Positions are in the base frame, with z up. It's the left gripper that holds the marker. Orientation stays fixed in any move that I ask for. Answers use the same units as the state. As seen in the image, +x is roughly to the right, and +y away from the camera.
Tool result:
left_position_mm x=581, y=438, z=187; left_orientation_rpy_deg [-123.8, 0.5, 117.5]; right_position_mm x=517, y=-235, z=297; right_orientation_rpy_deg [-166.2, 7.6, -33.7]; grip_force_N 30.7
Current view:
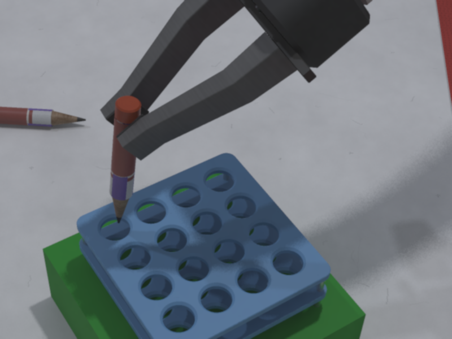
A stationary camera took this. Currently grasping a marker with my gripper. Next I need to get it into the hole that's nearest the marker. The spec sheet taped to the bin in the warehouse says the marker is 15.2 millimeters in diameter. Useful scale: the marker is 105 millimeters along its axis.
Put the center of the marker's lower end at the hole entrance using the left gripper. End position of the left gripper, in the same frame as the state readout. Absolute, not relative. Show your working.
Now at x=581, y=438, z=187
Move by x=-3, y=1, z=-6
x: 581 - 3 = 578
y: 438 + 1 = 439
z: 187 - 6 = 181
Answer: x=578, y=439, z=181

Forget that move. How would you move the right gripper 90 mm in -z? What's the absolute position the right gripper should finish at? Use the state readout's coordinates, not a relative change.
x=517, y=-235, z=207
